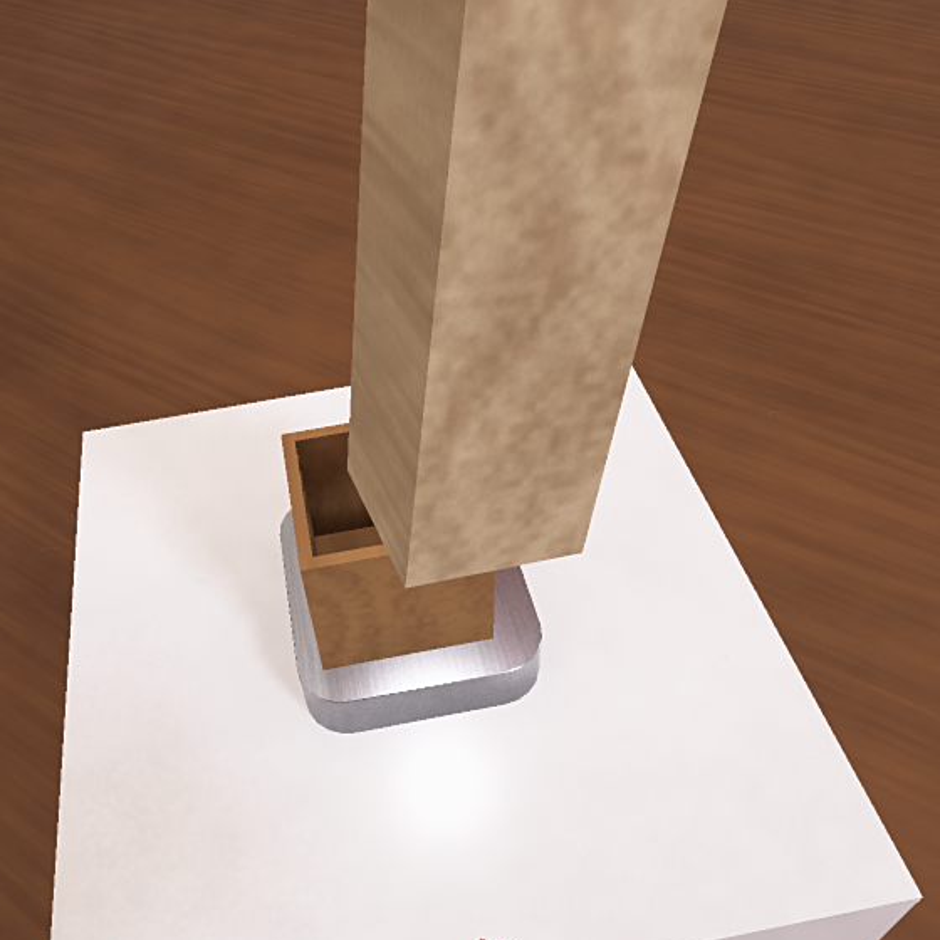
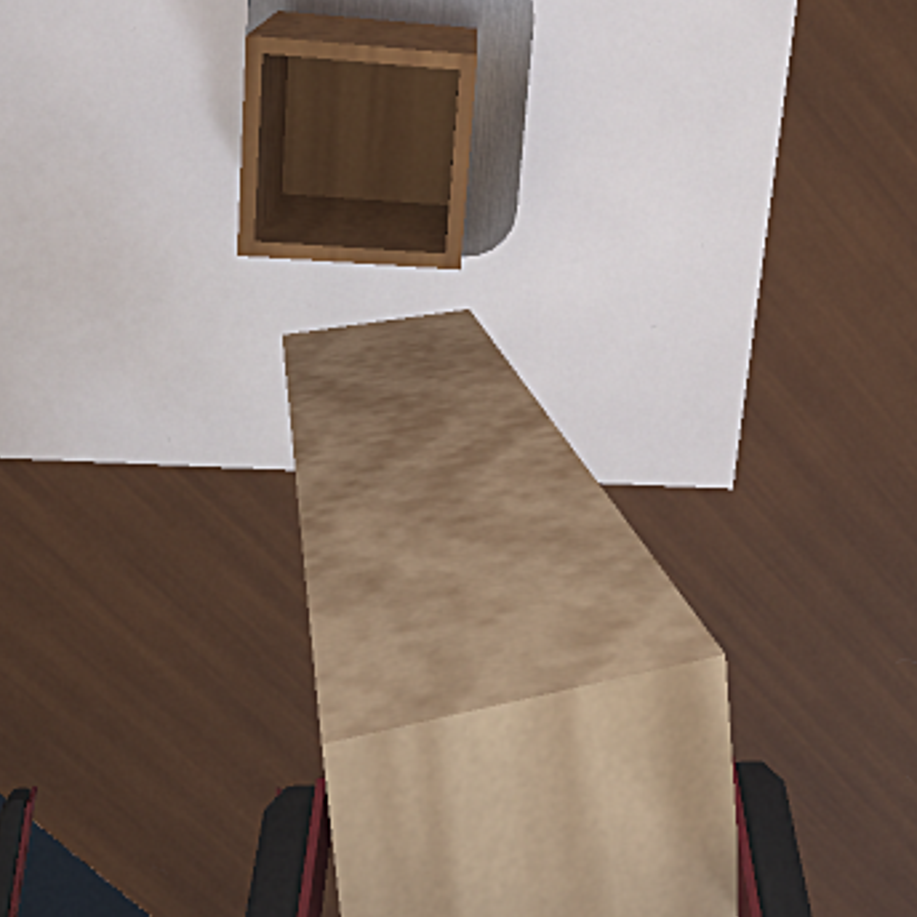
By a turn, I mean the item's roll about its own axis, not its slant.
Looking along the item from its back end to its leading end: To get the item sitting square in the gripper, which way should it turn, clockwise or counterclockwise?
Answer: Clockwise

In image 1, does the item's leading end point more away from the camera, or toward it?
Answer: Away

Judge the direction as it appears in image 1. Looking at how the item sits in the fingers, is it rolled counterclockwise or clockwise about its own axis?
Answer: Counterclockwise

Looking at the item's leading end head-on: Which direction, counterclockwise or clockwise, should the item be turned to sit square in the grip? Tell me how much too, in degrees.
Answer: Counterclockwise, 4°
